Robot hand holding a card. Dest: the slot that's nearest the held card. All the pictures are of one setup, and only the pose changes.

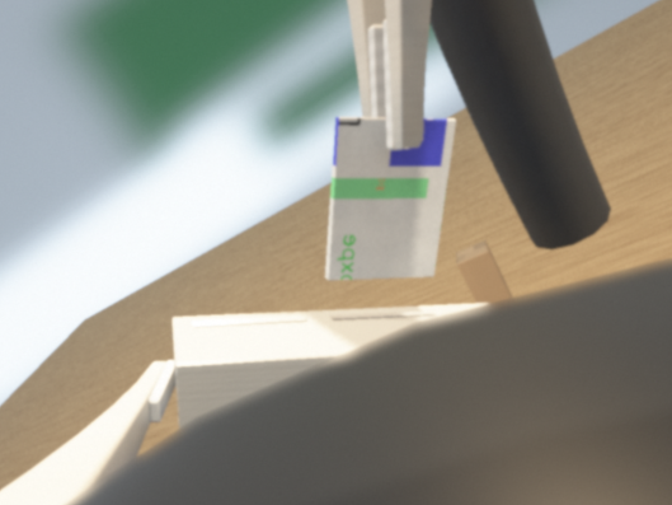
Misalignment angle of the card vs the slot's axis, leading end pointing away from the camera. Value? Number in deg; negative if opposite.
3
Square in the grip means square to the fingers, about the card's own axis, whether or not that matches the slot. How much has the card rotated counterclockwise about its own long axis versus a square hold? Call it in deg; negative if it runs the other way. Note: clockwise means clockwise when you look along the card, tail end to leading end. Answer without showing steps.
-10

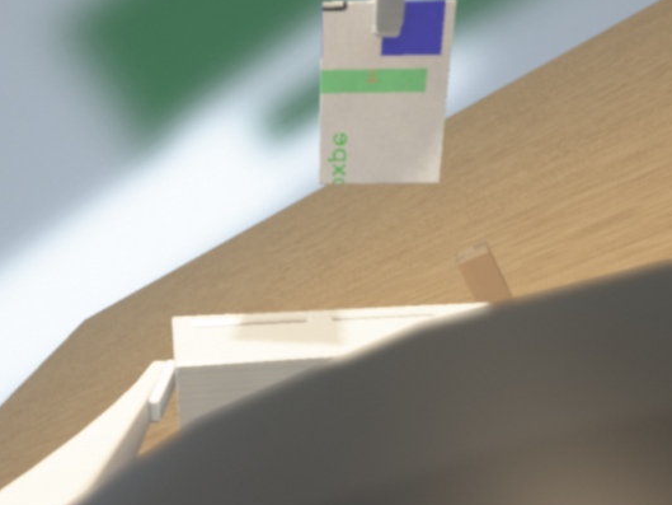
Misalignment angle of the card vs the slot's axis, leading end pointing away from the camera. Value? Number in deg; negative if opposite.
1

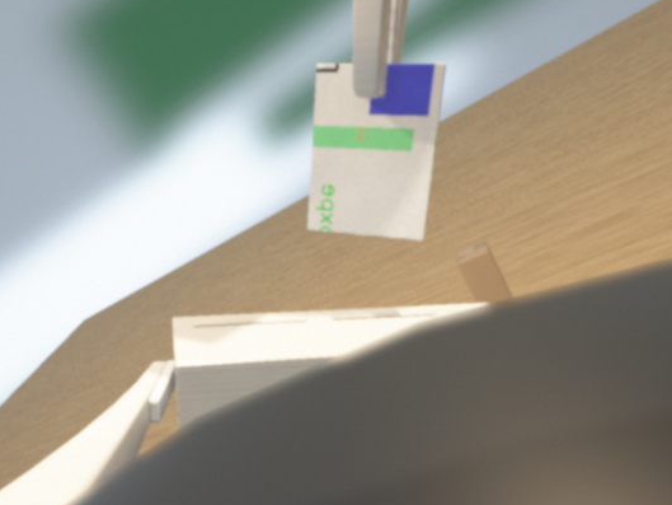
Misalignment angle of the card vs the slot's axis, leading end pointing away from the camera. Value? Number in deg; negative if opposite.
1
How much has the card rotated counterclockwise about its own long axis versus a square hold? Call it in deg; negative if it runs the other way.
8

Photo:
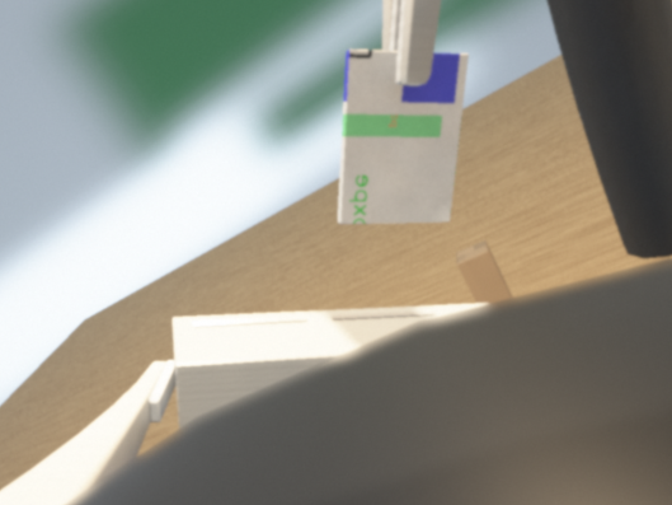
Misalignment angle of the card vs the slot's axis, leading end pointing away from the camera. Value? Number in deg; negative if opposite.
0
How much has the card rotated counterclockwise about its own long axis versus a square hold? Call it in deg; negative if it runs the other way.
0

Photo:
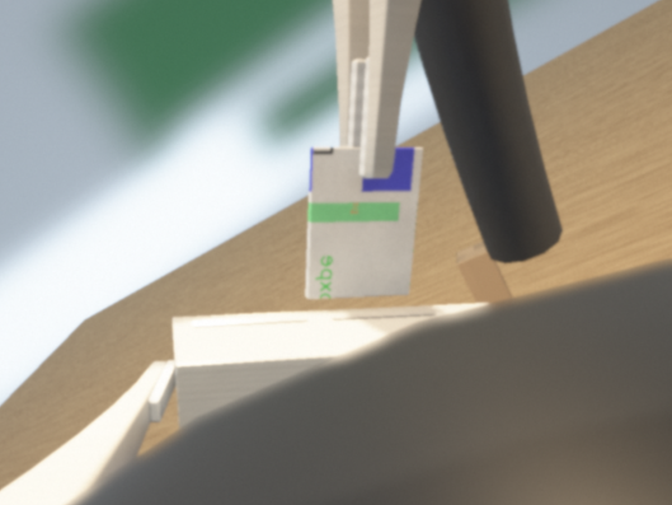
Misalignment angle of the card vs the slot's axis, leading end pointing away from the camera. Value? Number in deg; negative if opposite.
0
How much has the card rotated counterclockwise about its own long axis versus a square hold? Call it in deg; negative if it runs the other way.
-13

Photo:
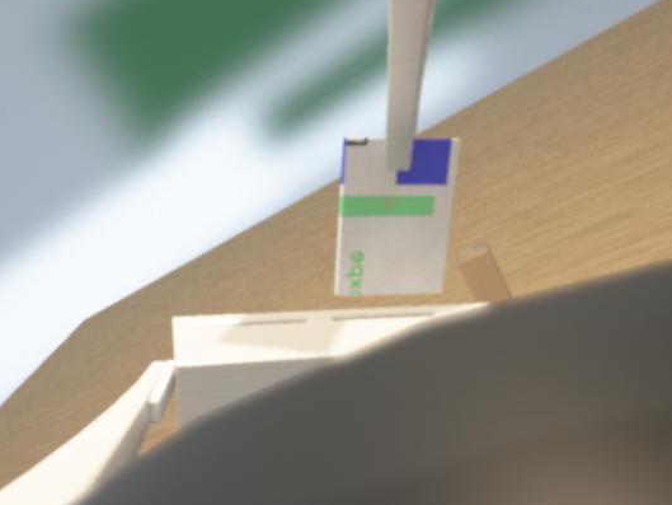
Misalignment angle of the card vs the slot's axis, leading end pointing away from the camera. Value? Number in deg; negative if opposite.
0
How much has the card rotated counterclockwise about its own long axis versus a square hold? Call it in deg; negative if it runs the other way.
27
